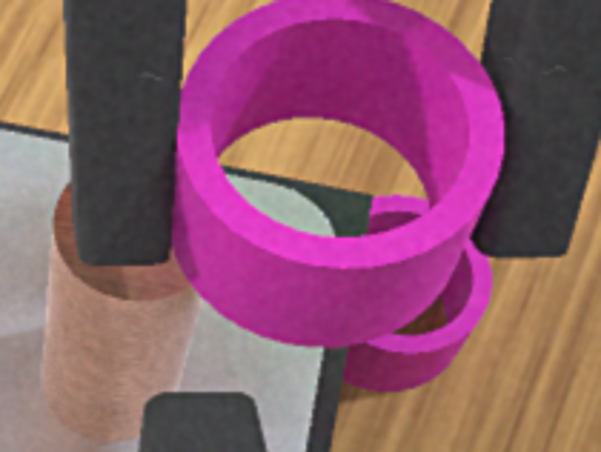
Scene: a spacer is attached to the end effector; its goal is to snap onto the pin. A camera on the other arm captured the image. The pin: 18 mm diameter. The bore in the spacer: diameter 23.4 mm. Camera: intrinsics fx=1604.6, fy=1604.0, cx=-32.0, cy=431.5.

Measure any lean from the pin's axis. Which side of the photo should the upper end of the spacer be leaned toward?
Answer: The right.

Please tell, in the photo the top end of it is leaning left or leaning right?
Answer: left
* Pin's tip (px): (136, 225)
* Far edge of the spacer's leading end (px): (344, 97)
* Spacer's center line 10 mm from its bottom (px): (328, 164)
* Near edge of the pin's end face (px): (115, 298)
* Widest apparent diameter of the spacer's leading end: 296 px
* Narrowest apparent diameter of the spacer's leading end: 253 px
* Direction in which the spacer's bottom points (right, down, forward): [0.06, 0.38, 0.92]
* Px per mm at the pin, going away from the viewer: 8.3
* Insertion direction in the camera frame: [0.01, 0.37, 0.93]
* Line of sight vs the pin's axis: 29.2 degrees

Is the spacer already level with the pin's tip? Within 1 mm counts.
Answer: No
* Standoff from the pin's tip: 8.8 mm
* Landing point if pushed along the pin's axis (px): (298, 257)
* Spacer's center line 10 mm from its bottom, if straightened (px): (333, 165)
